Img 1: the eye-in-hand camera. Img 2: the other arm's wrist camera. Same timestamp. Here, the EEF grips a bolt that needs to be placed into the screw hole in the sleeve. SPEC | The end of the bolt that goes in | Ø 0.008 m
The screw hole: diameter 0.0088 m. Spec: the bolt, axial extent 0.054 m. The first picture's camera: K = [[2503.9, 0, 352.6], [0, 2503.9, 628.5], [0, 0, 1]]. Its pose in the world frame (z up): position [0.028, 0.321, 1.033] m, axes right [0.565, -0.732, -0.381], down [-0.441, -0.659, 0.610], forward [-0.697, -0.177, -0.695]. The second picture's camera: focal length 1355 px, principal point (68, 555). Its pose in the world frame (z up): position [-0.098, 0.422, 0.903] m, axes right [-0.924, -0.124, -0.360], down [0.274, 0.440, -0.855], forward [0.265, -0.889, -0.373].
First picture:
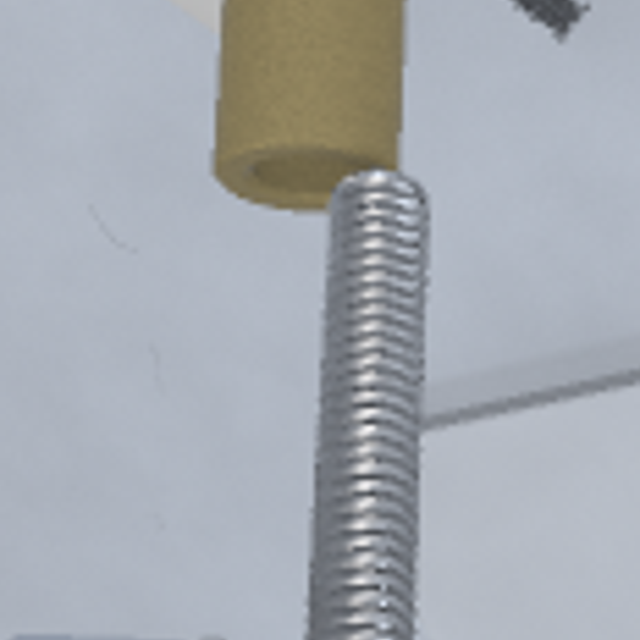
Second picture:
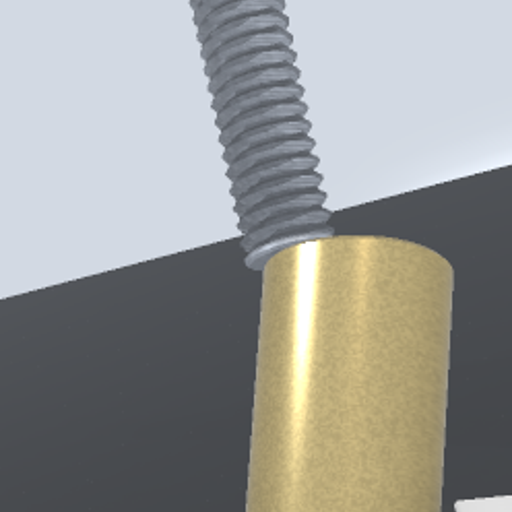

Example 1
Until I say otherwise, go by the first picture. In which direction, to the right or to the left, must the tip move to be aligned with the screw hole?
Left

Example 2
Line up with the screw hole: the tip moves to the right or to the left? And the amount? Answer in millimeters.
Left, 5.9 mm

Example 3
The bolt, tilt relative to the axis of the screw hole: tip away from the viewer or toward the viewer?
Away

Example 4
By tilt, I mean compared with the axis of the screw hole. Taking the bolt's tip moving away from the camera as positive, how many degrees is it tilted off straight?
17°

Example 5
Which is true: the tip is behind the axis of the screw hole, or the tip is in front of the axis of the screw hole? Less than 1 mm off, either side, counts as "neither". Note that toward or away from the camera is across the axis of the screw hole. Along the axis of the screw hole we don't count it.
In front

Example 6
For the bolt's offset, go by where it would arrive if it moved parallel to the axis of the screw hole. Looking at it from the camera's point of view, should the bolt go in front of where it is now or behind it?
behind
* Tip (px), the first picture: (379, 198)
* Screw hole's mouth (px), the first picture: (305, 180)
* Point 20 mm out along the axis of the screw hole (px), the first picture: (294, 421)
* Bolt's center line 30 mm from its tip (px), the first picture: (365, 525)
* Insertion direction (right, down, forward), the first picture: [0.04, -0.98, 0.20]
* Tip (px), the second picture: (291, 256)
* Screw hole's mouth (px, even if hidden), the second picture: (357, 269)
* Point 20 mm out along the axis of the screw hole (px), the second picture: (372, 39)
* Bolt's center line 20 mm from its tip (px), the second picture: (242, 30)
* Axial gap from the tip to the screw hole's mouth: 2.5 mm
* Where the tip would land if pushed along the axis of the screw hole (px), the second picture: (289, 285)
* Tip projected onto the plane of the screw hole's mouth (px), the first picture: (381, 168)

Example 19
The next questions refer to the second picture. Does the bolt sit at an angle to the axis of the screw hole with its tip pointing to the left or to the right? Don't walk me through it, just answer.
Right

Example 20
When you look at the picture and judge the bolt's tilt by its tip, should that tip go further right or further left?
The tip should go further left.
